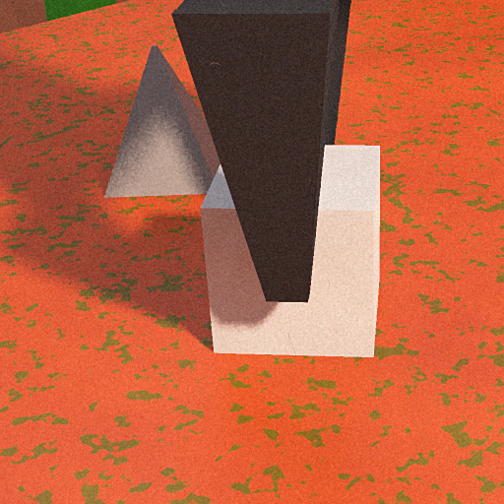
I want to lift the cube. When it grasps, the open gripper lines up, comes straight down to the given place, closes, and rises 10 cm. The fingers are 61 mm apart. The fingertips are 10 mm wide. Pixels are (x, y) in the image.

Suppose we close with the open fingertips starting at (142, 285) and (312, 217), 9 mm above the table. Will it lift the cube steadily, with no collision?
No
